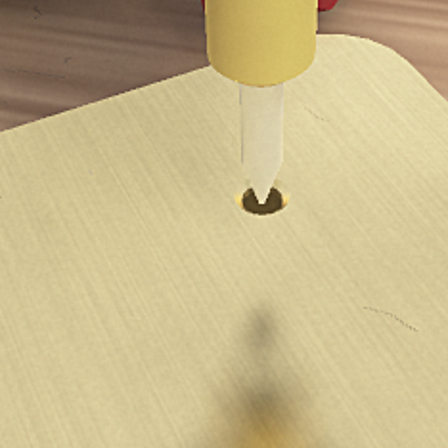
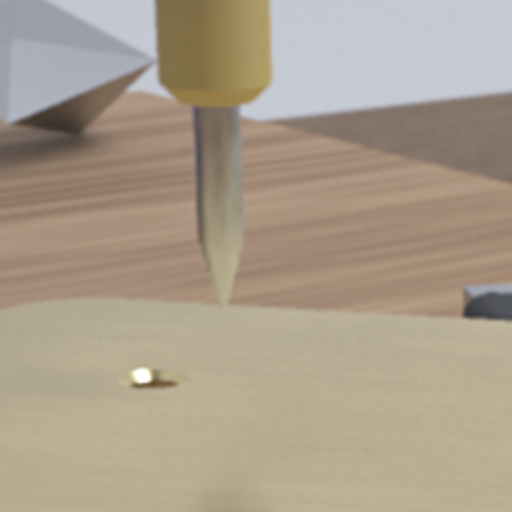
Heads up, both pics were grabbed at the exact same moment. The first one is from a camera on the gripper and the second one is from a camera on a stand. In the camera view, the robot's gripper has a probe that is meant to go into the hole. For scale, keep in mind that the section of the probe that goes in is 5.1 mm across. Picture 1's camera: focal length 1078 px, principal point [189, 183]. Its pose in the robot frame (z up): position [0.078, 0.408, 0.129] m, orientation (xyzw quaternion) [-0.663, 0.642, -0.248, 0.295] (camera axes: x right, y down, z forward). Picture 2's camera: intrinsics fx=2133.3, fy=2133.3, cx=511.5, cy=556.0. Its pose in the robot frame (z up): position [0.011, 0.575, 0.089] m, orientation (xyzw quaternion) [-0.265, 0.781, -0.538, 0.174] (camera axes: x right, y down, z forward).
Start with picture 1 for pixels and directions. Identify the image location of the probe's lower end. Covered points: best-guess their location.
[261, 202]
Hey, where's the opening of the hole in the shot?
[262, 195]
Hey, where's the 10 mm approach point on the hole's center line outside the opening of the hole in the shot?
[261, 144]
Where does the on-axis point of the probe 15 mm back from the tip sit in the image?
[261, 115]
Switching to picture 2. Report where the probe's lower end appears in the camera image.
[223, 307]
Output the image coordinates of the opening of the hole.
[154, 379]
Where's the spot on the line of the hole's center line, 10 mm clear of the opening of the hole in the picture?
[149, 294]
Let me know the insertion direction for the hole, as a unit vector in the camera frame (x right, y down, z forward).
[-0.01, 0.93, 0.36]
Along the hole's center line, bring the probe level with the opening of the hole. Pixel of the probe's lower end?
[226, 397]
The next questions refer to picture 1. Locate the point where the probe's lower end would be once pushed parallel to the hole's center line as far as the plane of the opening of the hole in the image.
[262, 255]
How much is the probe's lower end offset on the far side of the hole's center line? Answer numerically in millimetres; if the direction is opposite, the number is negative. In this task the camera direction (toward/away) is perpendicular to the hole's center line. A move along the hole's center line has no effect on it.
-11.5
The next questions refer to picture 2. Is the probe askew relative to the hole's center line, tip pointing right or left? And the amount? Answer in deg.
0°
